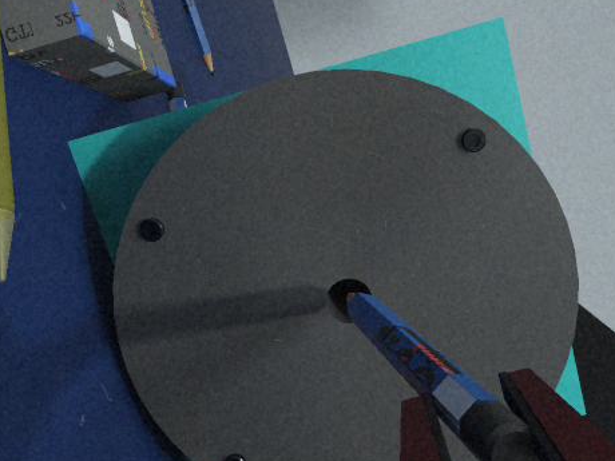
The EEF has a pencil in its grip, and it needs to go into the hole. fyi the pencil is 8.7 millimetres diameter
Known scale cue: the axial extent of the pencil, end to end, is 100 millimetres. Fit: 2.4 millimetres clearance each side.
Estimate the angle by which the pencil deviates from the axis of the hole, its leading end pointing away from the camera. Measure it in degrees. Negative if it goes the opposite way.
2
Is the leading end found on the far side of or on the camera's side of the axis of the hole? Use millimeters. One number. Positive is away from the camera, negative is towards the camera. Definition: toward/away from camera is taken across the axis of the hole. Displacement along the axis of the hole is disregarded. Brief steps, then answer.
Leading end at [347, 294], hole at [349, 301]
Gap along the axis ≈ 0.2 mm
Pushed straight in, it lands at [347, 293]
Its miss has a component of 7.4 px towards the camera
Scale that way ≈ 3.35 px/mm
Offset = 7.4 / 3.35 = 2.2 mm
=> -2.2
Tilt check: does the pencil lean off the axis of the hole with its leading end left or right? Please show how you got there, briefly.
Leading end at [347, 294]
50 mm back along its center line: [402, 346]
If it were straight, that would be at [350, 359]
The difference has a component of 52.7 px right
At about 4.71 px/mm, that's 52.7 / 4.71 = 11.2 mm
Its tail end leans asin(11.2 / 50) = 13° that way, so its leading end points left
=> left
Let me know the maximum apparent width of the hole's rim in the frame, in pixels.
47 px
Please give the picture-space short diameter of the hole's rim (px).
44 px
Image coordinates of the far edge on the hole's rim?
[350, 323]
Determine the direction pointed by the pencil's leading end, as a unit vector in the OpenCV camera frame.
[-0.24, -0.18, 0.95]
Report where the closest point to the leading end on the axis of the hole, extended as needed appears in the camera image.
[349, 301]
